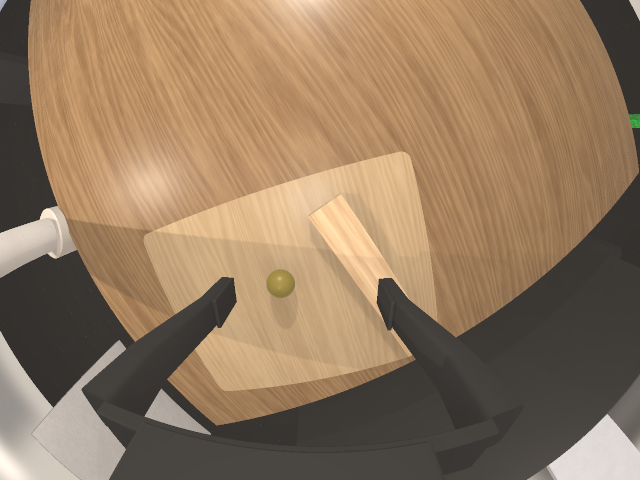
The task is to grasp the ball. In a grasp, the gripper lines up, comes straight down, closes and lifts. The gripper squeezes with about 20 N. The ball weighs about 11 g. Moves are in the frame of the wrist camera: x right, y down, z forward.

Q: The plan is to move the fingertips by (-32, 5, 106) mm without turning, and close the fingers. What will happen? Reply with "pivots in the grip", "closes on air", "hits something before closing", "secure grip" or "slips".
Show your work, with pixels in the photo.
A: Open fingertips: (238, 274) and (325, 276)
Their height above the table: 28 mm
Way in: clear.
The fingers overlap it by 4 mm from their tips.
They meet a corner or a slope.
That's too steep for friction to hold.
Answer: slips

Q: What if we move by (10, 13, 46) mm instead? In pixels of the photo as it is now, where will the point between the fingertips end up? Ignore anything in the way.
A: (320, 295)

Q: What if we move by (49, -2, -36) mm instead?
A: (394, 299)

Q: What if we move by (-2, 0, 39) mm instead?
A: (305, 281)

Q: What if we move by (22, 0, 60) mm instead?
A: (333, 278)
